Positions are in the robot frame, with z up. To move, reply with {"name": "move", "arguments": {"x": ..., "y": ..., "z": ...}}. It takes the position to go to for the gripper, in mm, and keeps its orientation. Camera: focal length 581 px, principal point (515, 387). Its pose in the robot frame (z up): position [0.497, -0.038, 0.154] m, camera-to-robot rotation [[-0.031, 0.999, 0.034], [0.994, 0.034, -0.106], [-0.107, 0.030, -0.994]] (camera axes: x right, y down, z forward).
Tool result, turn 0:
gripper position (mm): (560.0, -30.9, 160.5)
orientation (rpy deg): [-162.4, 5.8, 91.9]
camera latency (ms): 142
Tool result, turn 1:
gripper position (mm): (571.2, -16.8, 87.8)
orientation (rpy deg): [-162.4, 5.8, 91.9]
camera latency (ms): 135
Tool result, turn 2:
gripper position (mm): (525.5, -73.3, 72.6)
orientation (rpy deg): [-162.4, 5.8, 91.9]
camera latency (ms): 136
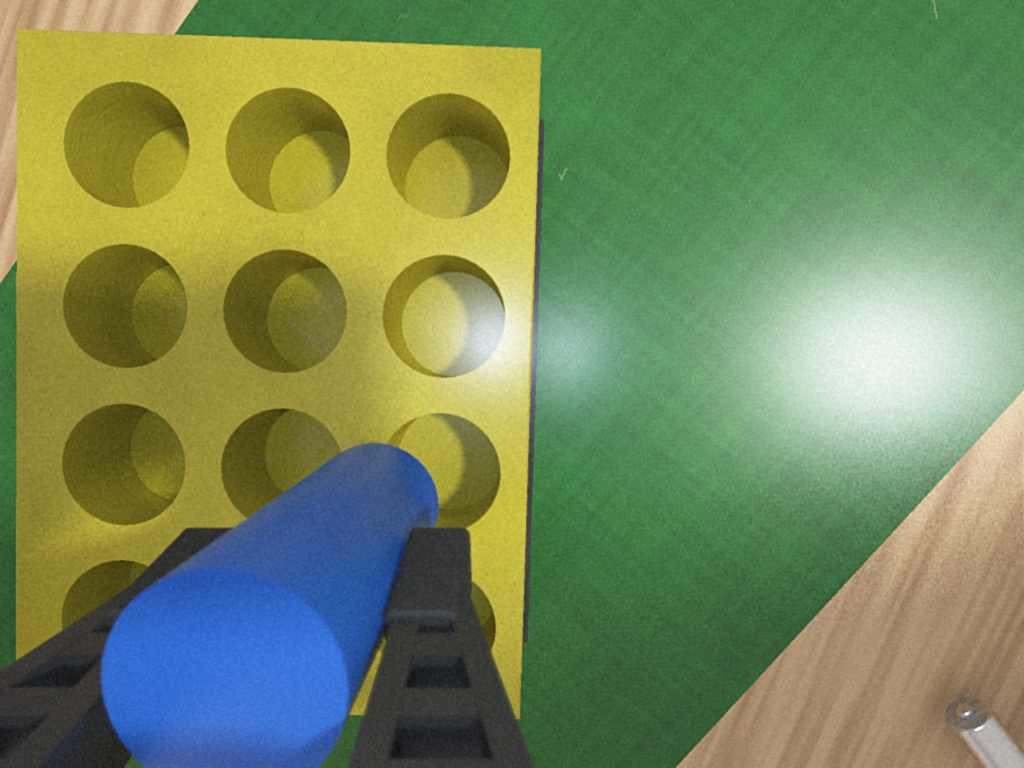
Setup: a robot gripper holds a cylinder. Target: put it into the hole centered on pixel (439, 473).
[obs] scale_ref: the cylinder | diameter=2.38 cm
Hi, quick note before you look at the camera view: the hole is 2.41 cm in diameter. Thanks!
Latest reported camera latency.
136 ms

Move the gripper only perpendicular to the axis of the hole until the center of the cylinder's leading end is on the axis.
{"name": "move", "arguments": {"x": 520.2, "y": -62.1, "z": 71.3}}
